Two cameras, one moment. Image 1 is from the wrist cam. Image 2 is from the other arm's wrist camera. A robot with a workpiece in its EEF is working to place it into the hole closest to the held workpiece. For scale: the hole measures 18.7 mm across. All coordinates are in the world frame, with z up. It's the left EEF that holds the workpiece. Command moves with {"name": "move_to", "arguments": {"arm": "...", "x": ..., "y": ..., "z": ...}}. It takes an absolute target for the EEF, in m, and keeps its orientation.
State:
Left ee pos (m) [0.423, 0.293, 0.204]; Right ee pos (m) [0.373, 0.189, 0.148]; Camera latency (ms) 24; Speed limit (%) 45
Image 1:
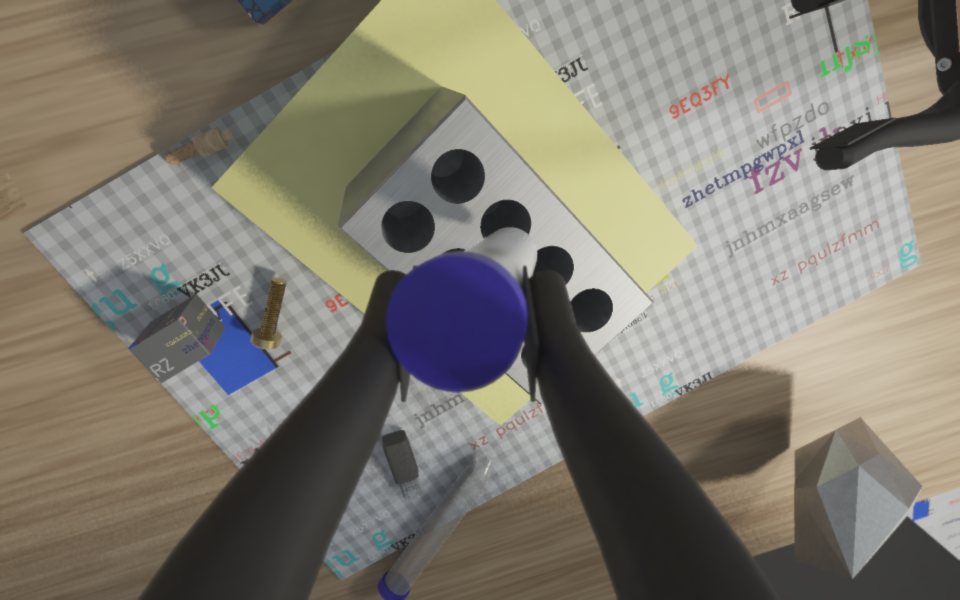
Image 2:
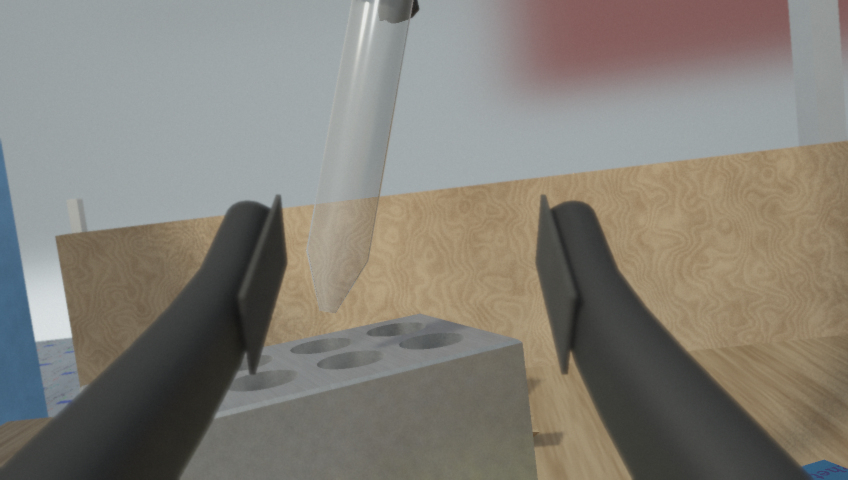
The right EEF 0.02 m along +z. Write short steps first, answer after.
Now at [0.373, 0.189, 0.148]
Move by [0.000, 0.000, 0.020]
x: 0.373 + 0.000 = 0.373
y: 0.189 + 0.000 = 0.189
z: 0.148 + 0.020 = 0.168
Answer: {"name": "move_to", "arguments": {"arm": "right", "x": 0.373, "y": 0.189, "z": 0.168}}

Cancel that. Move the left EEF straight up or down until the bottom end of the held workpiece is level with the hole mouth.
{"name": "move_to", "arguments": {"arm": "left", "x": 0.423, "y": 0.293, "z": 0.191}}
